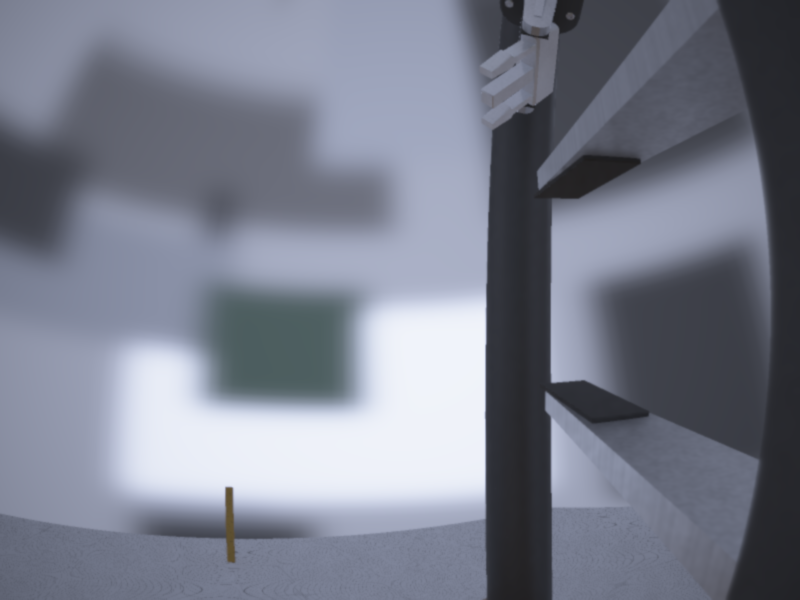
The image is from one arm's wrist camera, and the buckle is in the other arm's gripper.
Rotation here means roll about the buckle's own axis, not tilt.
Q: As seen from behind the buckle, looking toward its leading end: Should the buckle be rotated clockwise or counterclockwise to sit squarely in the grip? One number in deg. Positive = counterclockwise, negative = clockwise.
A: 5

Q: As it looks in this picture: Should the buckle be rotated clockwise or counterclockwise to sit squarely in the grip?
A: Clockwise

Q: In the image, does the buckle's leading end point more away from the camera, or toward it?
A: Toward
